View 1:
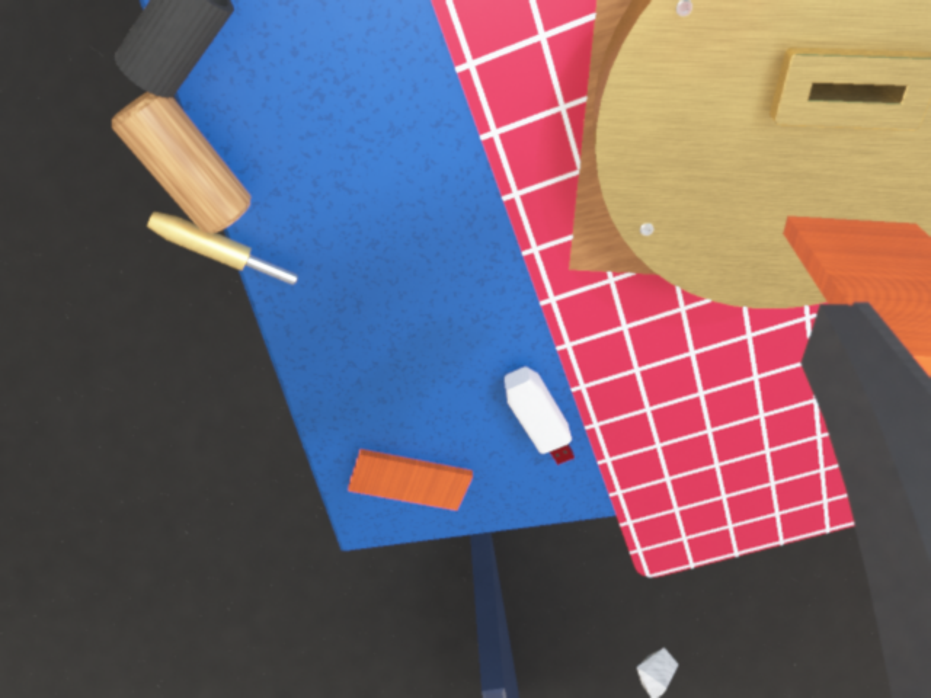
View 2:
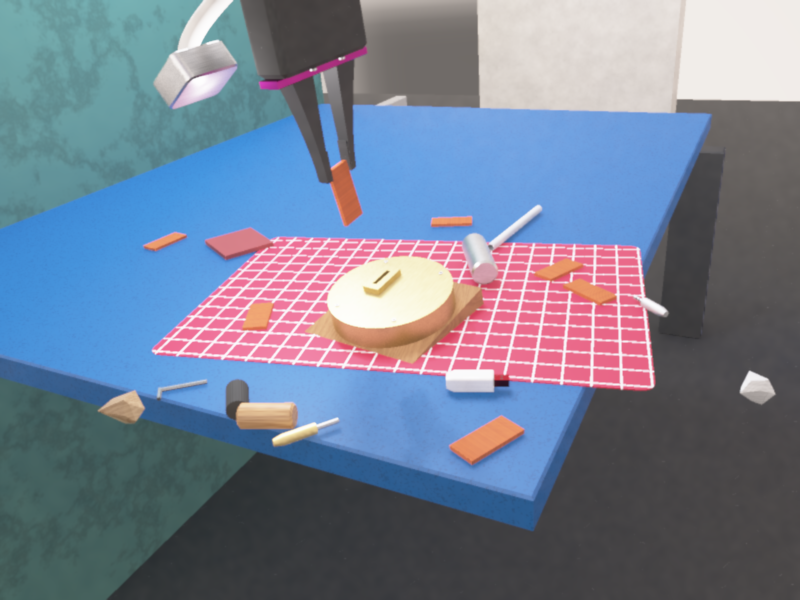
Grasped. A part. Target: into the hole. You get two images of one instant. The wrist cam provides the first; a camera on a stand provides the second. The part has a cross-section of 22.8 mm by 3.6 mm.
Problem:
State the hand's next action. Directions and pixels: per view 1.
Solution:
Tilt the part's rear end 5 degrees toward the bottom of the picture, pivoting on its leading end. Move the part 24.1 mm right and 3.3 mm toward the top of the picture. Then slide it straight in.
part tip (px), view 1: [847, 228]
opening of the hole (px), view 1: [857, 93]
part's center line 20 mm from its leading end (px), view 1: [886, 273]
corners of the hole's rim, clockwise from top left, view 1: [813, 82], [907, 86], [901, 103], [808, 100]
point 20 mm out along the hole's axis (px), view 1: [884, 118]
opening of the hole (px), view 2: [381, 277]
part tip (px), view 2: [353, 219]
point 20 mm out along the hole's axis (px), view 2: [377, 258]
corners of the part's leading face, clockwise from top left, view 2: [344, 226], [359, 213], [363, 213], [347, 226]
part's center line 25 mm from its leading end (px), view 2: [345, 193]
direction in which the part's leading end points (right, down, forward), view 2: [0.25, 0.82, 0.51]
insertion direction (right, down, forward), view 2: [0.16, 0.82, 0.55]
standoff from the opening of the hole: 73.8 mm
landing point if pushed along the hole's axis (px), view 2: [369, 291]
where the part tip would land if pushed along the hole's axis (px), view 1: [759, 103]
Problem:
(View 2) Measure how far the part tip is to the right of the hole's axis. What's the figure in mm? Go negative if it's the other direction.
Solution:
-13.5
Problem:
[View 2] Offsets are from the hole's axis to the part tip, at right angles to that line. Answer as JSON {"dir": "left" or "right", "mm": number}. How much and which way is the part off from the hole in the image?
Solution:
{"dir": "left", "mm": 13.5}
